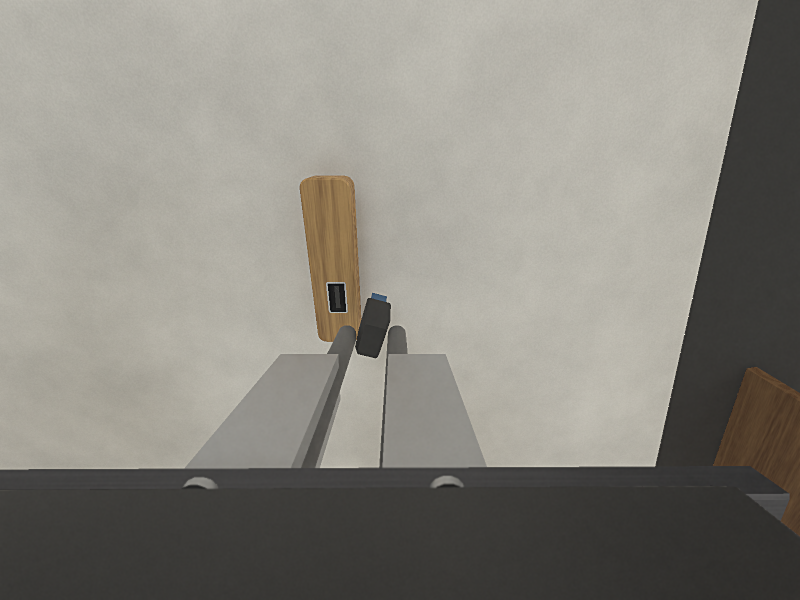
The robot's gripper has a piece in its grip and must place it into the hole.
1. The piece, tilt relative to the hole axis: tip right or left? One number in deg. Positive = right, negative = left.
0
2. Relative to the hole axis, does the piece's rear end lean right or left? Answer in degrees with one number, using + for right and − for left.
0
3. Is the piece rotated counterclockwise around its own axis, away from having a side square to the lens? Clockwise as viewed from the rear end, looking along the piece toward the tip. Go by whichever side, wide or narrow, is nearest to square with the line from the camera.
No
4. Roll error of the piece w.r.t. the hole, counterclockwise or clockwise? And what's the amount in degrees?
Clockwise, 16°
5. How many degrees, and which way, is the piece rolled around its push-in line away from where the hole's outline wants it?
16° clockwise.
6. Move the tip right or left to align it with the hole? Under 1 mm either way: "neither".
Left
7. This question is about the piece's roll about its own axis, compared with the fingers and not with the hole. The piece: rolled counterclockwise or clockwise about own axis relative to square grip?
Clockwise
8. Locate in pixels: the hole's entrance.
(337, 297)
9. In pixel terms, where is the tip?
(375, 307)
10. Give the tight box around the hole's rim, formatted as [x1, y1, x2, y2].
[327, 283, 346, 311]
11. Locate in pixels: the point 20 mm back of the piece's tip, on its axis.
(373, 328)
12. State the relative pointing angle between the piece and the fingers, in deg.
11°
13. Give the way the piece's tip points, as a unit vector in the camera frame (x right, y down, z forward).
[-0.01, -0.44, 0.90]
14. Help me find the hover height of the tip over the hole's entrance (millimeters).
2.1 mm
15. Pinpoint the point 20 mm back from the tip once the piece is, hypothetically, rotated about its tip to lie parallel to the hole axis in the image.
(373, 328)
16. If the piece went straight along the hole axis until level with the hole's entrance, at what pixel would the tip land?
(375, 305)
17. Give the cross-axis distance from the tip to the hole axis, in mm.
19.5 mm
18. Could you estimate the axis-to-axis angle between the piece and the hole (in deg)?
0°
